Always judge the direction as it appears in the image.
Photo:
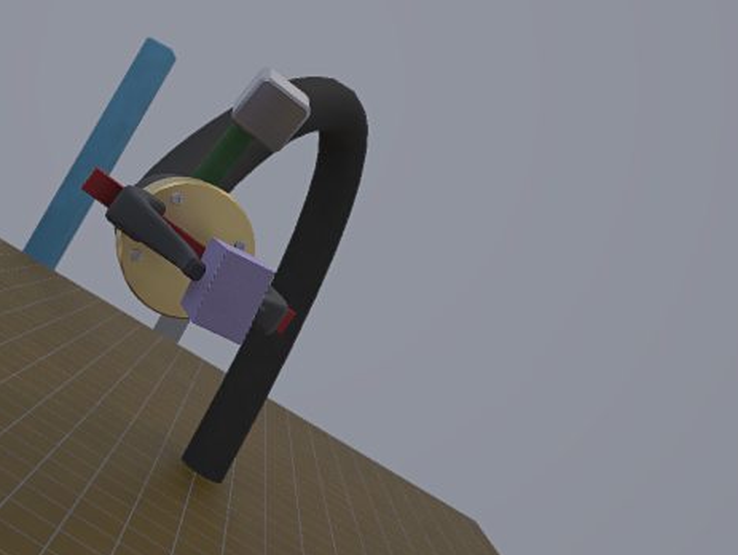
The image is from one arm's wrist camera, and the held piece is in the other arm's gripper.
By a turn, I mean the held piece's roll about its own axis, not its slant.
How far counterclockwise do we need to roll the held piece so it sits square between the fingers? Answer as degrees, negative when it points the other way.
-11
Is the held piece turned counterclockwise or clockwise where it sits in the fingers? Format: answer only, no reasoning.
Counterclockwise
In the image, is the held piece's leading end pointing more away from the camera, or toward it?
Toward
